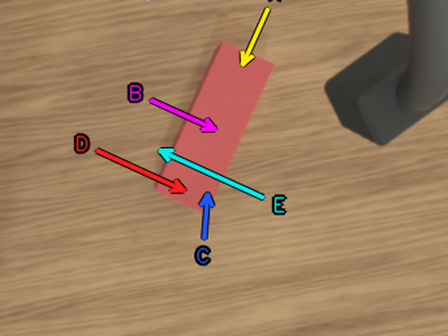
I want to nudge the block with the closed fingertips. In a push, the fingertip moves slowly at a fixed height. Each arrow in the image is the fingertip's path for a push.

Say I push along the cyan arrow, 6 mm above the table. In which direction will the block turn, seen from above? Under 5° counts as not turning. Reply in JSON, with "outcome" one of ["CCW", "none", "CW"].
{"outcome": "CW"}
